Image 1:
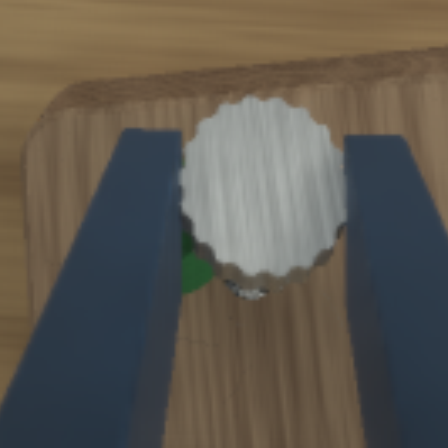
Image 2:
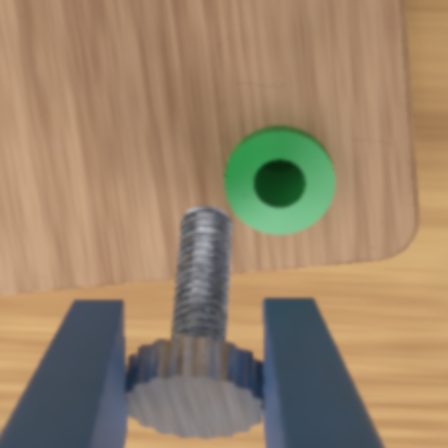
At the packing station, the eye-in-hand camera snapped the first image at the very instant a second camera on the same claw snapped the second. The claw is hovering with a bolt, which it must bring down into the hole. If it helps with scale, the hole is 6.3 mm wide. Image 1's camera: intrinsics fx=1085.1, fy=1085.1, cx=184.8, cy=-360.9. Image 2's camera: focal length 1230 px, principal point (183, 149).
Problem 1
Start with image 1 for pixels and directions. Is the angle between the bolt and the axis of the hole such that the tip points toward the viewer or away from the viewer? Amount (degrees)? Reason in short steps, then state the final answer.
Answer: Tip at (248, 266)
20 mm back along its center line: (261, 193)
If it were straight, that would be at (255, 354)
The difference has a component of 146.4 px toward the viewer
At about 13.26 px/mm, that's 146.4 / 13.26 = 11.0 mm
Its back end leans asin(11.0 / 20) = 33° that way, so its tip points away from the viewer
Final answer: away, 33°
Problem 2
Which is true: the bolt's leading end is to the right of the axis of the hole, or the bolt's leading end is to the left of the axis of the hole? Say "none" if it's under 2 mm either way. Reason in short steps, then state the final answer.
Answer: Tip at (248, 266), hole at (170, 229)
Gap along the axis ≈ 11.2 mm
Pushed straight in, it lands at (246, 230)
Its miss has a component of 76.0 px to the right
Scale that way ≈ 9.22 px/mm
Offset = 76.0 / 9.22 = 8.2 mm
Final answer: right
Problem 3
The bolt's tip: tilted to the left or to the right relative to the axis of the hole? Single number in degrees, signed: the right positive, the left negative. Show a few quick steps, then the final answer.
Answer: Tip at (248, 266)
20 mm back along its center line: (261, 193)
If it were straight, that would be at (255, 354)
The difference has a component of 4.6 px to the right
At about 12.09 px/mm, that's 4.6 / 12.09 = 0.4 mm
Its back end leans asin(0.4 / 20) = 1° that way, so its tip points to the left
Final answer: -1
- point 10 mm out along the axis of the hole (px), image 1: (165, 261)
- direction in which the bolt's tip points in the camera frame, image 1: [-0.01, 0.72, 0.70]
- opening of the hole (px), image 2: (279, 183)
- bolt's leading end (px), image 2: (206, 219)
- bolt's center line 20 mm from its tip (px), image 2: (195, 382)
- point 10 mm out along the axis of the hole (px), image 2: (281, 215)
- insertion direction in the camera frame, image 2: [0.05, -0.32, 0.94]
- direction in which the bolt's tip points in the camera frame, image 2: [0.07, -0.79, 0.61]
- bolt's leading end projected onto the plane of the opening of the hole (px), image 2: (210, 184)
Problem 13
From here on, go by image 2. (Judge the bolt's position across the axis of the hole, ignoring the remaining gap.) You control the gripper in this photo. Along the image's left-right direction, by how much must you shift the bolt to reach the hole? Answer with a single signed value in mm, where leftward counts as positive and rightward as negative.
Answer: -8.2 mm
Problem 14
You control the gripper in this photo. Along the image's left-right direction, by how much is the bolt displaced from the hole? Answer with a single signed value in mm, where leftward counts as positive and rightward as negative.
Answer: +8.2 mm
